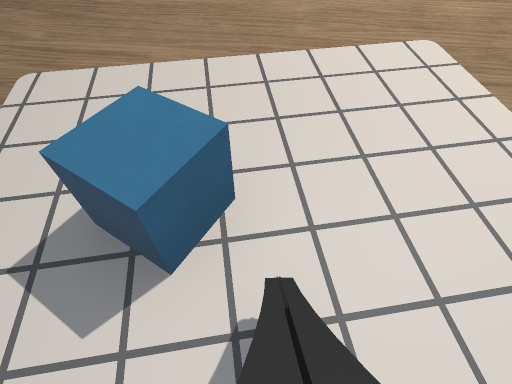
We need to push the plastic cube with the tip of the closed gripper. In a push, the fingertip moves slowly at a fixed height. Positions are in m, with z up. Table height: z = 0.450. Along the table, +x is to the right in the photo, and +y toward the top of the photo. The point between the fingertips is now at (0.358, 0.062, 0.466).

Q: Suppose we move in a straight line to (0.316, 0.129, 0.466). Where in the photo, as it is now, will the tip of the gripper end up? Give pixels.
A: (200, 179)

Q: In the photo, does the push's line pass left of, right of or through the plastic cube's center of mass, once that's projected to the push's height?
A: Right of it

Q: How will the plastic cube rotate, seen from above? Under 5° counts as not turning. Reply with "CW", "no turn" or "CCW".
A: CCW

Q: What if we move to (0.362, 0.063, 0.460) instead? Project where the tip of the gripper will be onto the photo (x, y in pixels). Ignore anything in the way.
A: (285, 297)

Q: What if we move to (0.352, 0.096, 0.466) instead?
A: (263, 228)

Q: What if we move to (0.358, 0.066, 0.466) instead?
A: (278, 285)

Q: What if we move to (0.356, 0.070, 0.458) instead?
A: (273, 284)

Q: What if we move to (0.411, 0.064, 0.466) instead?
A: (397, 290)
